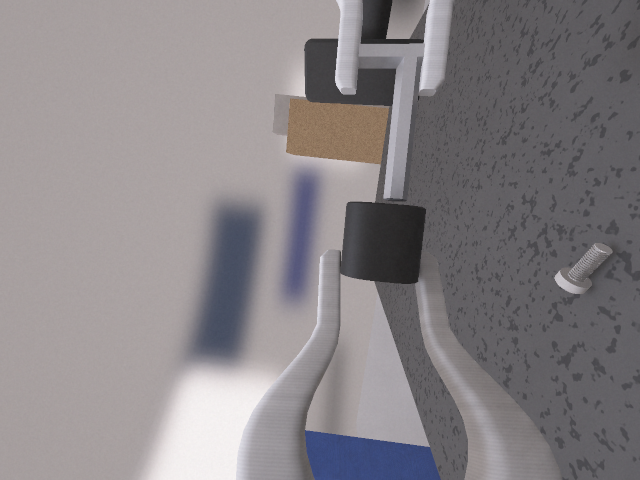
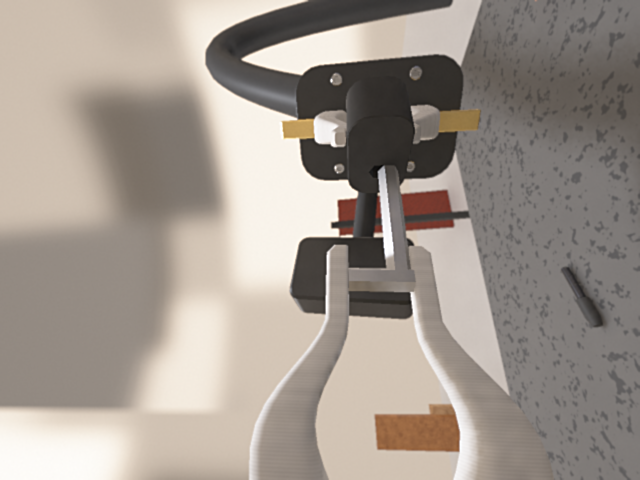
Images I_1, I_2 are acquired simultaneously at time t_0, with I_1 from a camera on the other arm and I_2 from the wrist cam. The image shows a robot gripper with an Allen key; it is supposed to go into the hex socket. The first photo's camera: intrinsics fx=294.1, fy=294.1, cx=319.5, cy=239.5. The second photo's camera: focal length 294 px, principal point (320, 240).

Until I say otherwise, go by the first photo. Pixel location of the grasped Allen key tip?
(395, 200)
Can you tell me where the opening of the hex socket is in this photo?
(385, 206)
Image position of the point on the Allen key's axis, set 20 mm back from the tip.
(403, 115)
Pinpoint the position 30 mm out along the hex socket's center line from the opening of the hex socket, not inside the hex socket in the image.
(399, 74)
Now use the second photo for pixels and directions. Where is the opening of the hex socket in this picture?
(379, 171)
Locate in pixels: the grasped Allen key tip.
(387, 170)
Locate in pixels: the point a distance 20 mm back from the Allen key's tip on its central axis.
(394, 230)
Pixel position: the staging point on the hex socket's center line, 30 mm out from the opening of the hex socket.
(387, 263)
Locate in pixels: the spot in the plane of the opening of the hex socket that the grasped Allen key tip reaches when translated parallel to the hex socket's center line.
(387, 166)
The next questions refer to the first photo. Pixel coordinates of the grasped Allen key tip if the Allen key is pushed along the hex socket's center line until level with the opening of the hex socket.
(394, 207)
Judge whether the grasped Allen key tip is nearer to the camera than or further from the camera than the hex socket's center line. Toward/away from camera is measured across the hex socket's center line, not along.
further
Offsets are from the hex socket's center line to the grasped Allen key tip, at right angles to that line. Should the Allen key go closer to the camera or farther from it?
Closer
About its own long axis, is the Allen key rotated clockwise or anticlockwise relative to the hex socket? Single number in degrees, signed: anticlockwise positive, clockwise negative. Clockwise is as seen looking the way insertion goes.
-4
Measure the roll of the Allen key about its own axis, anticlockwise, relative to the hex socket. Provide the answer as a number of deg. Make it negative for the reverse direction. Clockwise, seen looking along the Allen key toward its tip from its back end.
-4
